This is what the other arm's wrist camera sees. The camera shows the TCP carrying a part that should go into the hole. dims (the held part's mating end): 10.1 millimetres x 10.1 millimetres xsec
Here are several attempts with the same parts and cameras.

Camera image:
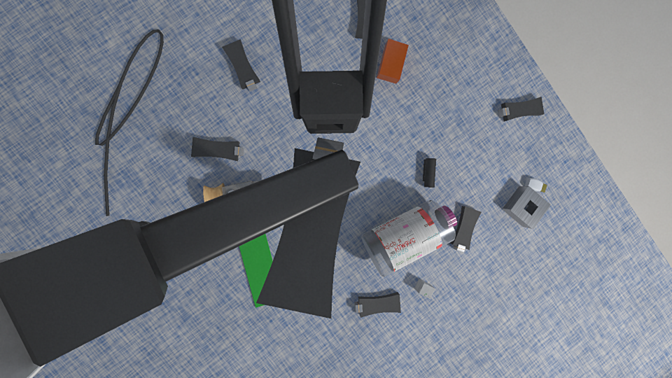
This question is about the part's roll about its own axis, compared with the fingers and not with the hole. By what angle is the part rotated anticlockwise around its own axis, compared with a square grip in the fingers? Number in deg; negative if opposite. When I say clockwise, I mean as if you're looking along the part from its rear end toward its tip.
25.1
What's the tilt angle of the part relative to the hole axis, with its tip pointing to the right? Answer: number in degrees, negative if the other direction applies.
12.6
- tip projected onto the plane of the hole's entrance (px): (330, 128)

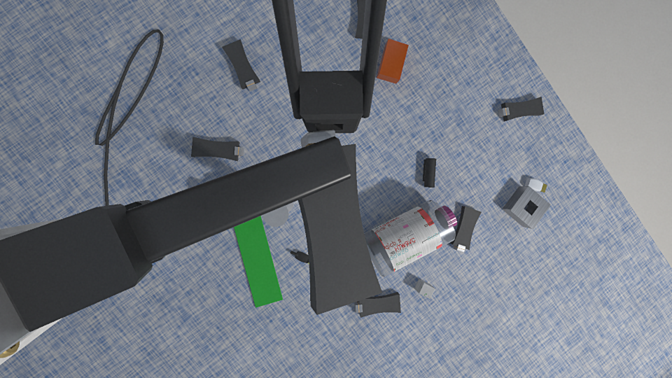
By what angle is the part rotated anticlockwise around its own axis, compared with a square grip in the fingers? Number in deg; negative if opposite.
-0.3
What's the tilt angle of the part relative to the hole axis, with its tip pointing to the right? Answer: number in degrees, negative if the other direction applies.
-9.2
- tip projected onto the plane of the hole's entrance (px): (316, 123)

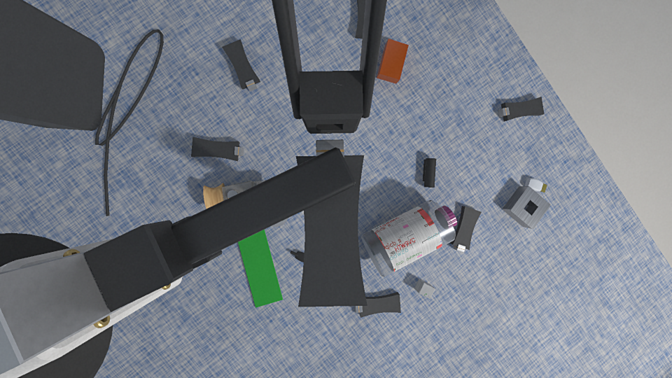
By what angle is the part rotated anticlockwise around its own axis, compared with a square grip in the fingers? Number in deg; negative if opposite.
0.0
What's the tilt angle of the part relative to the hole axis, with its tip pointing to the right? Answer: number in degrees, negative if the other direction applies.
0.0
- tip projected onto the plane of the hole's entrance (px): (329, 127)
